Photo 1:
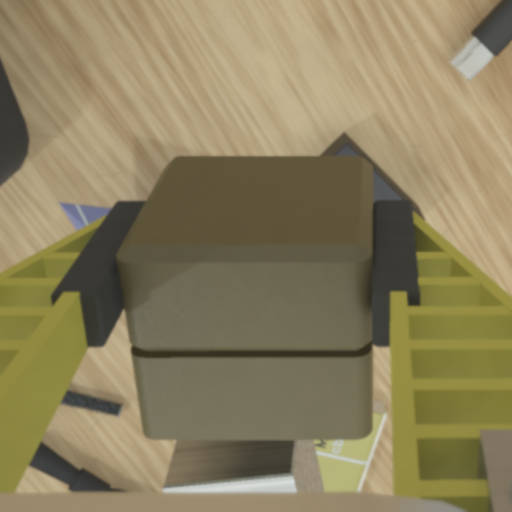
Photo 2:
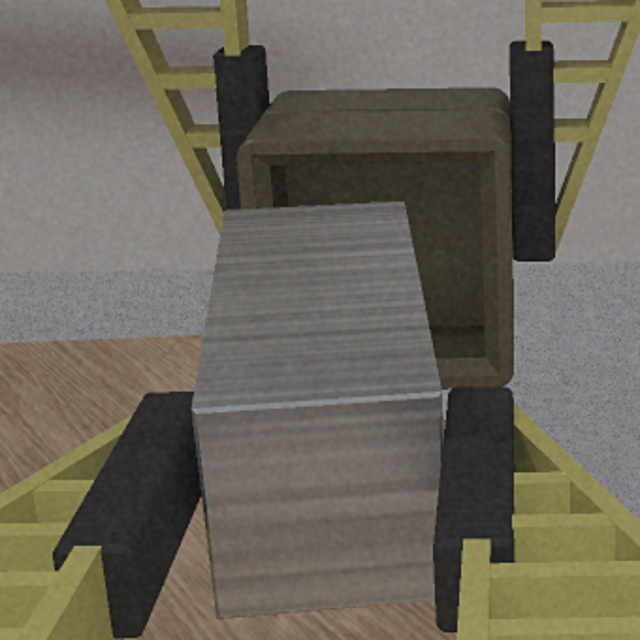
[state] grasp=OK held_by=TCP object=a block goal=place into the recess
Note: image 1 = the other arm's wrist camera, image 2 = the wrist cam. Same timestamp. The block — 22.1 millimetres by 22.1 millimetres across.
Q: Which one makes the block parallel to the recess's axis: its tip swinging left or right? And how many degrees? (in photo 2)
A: 7 deg right
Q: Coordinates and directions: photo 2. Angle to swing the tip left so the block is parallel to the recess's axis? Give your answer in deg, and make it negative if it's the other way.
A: -7
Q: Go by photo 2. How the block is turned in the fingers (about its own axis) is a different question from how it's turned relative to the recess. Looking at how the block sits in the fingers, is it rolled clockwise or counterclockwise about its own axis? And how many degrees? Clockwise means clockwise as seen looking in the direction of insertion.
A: 0 deg
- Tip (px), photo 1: [236, 434]
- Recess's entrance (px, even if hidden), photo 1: [269, 371]
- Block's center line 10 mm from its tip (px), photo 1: [247, 475]
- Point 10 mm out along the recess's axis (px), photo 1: [272, 417]
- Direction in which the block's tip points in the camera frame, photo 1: [-0.12, -0.88, -0.47]
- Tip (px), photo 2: [321, 288]
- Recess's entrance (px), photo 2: [379, 268]
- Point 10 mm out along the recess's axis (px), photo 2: [372, 293]
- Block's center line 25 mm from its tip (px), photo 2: [323, 368]
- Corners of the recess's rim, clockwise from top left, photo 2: [267, 169], [480, 166], [485, 362], [283, 366]
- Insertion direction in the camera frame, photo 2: [-0.01, -0.38, 0.92]
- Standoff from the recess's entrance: 12.4 mm
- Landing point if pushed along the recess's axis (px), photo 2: [332, 257]
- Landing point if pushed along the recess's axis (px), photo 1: [231, 377]
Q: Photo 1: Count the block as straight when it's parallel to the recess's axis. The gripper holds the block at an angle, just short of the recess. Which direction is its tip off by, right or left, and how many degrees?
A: Left, 7 degrees
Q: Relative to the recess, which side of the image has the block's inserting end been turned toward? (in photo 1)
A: Left
